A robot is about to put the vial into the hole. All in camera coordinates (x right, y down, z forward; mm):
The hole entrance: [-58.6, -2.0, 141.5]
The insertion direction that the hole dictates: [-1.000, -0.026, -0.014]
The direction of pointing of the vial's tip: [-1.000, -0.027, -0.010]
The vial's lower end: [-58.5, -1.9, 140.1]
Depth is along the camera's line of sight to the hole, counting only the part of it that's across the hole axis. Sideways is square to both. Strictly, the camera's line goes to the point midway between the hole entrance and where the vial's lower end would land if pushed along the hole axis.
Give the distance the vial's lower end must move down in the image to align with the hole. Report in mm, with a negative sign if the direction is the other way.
-0.1

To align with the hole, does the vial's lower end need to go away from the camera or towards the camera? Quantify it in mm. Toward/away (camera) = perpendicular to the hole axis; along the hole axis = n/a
1.4 mm away

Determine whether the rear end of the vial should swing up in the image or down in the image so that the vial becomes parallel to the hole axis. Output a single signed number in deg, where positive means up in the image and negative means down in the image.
0
